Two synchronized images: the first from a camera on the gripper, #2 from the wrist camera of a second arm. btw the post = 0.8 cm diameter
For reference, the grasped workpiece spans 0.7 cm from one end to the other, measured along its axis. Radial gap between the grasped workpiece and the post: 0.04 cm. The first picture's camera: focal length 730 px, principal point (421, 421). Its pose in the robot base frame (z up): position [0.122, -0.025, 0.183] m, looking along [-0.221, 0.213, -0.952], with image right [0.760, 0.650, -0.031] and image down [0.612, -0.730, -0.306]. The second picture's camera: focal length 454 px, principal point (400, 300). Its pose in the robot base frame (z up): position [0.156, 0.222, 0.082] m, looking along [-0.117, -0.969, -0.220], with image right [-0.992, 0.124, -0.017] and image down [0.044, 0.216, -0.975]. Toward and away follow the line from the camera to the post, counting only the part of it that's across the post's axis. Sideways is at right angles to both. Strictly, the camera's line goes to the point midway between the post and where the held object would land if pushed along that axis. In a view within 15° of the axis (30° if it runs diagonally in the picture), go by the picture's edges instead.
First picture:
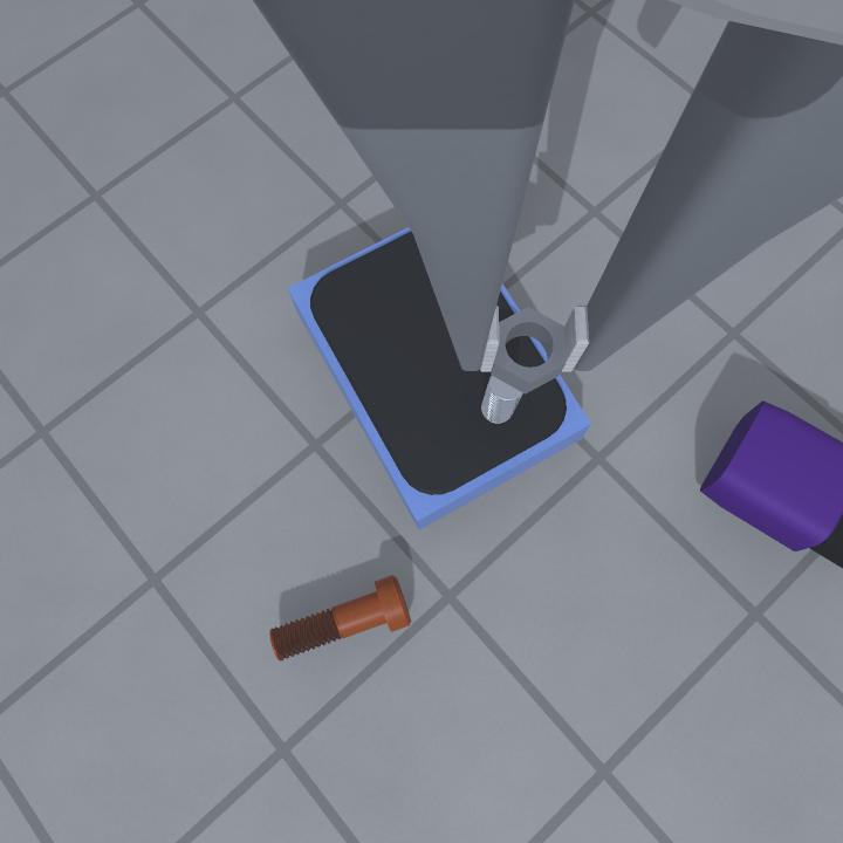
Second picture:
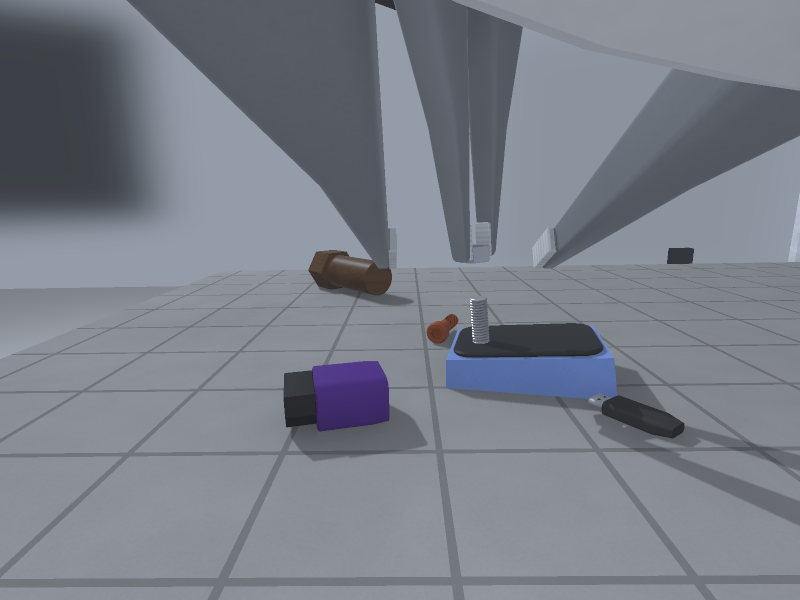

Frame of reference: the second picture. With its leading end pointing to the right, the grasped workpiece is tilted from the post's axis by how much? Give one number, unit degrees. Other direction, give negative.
-1

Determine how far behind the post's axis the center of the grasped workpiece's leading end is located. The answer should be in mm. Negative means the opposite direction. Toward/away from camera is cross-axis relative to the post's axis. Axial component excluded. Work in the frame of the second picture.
-0.8
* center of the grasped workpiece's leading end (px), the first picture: (524, 357)
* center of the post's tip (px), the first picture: (508, 383)
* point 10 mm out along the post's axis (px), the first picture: (514, 368)
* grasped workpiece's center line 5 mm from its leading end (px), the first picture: (527, 348)
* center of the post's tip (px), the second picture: (478, 297)
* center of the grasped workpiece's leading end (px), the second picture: (474, 261)
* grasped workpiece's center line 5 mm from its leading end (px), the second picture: (474, 250)
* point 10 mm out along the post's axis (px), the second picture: (477, 275)
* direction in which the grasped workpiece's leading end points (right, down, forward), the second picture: [0.08, 0.98, 0.21]
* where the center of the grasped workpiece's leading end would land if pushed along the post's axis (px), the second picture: (477, 298)
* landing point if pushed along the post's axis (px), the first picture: (512, 383)
